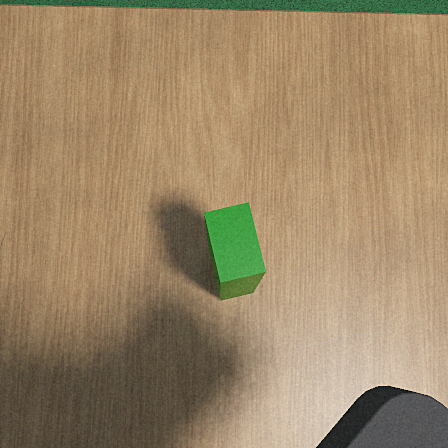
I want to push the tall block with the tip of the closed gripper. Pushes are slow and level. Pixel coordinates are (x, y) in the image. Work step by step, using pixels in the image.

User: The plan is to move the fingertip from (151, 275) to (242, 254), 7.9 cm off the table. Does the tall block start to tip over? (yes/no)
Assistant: Center of mass: (232, 259)
The push is 7.9 cm up, and the edge of the base is 1.0 cm past the center of mass.
Tipping takes table friction over about 0.1, and most tables have more.
Answer: yes
